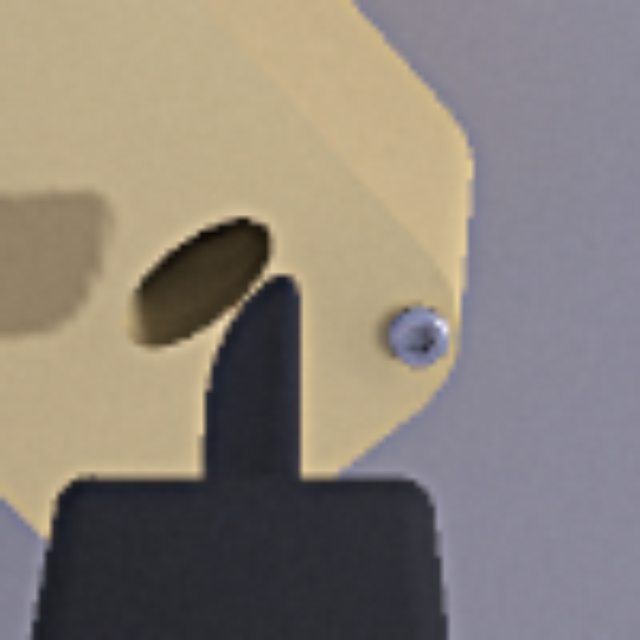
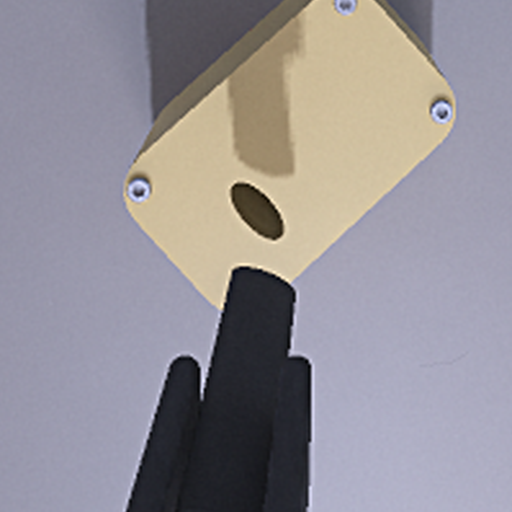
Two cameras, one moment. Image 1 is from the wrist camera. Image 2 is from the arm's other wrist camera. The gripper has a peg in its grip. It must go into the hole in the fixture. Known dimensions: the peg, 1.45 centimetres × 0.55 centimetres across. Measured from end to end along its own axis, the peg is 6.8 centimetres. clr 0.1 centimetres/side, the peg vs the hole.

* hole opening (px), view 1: [197, 284]
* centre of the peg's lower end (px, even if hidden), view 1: [253, 348]
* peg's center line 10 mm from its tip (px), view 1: [251, 404]
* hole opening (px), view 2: [257, 211]
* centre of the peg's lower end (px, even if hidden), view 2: [264, 281]
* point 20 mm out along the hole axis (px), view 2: [253, 246]
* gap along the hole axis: 20.5 mm
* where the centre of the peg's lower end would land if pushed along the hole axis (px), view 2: [267, 242]
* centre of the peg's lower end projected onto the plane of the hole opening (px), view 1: [279, 260]
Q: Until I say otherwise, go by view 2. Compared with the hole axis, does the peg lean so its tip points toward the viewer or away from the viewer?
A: toward
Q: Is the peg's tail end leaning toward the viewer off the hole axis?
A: no
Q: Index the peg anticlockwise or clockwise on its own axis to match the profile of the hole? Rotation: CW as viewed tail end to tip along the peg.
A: clockwise
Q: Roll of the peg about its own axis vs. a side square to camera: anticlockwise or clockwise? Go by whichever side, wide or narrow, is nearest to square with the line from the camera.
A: clockwise
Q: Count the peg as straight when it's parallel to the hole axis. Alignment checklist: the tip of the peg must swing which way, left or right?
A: left
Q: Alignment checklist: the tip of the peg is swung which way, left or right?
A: right
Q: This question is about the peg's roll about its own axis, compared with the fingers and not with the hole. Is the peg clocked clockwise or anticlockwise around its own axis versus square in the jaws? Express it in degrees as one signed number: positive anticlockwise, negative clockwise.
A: -22
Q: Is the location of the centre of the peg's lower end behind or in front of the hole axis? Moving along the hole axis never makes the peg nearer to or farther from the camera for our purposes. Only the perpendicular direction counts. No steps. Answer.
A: behind
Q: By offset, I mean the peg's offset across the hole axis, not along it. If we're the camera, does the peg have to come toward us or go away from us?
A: toward us
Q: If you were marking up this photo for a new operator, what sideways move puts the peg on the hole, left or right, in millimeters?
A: Left, 3.2 mm
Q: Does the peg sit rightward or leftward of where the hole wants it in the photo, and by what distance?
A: Rightward, 3.2 mm
